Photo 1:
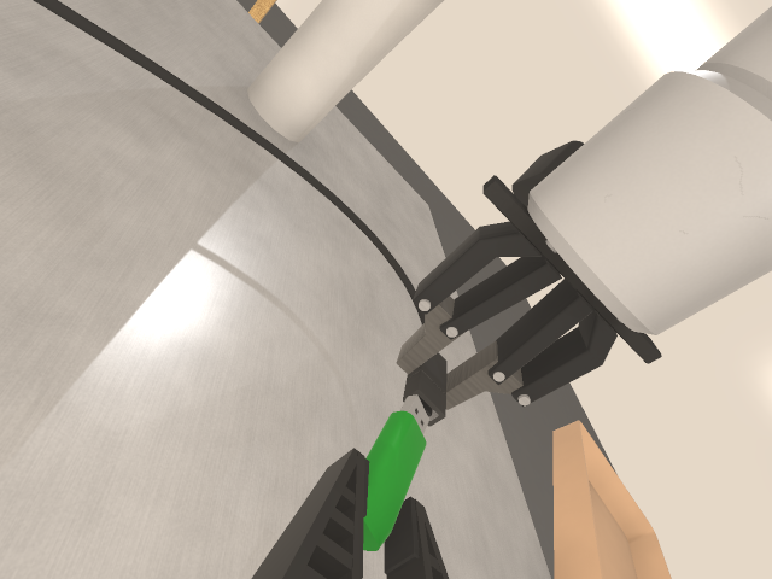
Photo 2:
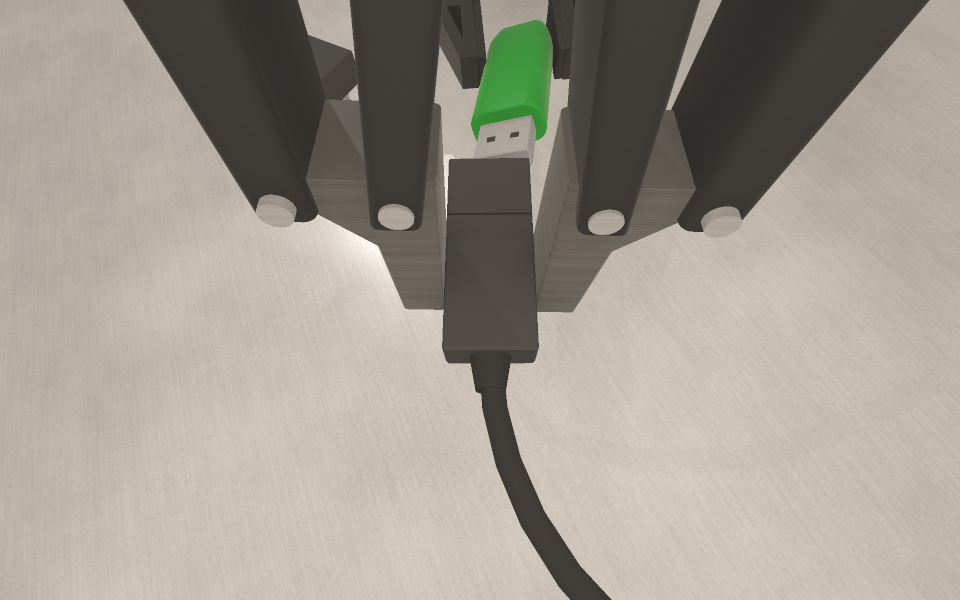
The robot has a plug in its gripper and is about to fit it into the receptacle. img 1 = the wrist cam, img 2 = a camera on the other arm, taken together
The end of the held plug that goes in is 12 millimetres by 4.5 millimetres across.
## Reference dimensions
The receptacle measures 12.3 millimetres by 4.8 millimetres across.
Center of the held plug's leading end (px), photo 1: (418, 407)
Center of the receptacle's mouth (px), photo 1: (424, 408)
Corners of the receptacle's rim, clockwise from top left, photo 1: (409, 401), (418, 394), (439, 415), (430, 421)
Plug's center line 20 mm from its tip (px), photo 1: (400, 445)
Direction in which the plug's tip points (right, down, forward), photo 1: [0.38, -0.39, 0.84]
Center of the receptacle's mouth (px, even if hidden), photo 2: (489, 172)
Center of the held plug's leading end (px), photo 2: (502, 162)
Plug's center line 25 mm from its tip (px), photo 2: (513, 95)
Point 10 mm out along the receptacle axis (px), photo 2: (488, 135)
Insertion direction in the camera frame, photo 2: [0.00, 0.91, -0.41]
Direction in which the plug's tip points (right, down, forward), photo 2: [-0.13, 0.81, -0.57]
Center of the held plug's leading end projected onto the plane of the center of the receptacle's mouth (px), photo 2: (503, 172)
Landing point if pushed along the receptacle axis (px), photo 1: (419, 403)
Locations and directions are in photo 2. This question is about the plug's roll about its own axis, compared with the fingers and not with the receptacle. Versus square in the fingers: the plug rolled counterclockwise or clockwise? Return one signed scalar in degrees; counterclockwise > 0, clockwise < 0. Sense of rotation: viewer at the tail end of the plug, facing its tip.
-15
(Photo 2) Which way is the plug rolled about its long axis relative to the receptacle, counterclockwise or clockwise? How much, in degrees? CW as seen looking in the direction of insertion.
18 degrees clockwise
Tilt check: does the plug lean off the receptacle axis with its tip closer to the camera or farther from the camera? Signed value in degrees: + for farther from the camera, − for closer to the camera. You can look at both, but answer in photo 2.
-12
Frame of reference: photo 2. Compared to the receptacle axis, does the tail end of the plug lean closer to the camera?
No
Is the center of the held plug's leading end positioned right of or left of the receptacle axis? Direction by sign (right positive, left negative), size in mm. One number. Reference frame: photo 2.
3
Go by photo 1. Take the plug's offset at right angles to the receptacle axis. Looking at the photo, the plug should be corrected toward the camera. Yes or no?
No
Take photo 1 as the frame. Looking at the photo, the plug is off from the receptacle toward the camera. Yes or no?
Yes
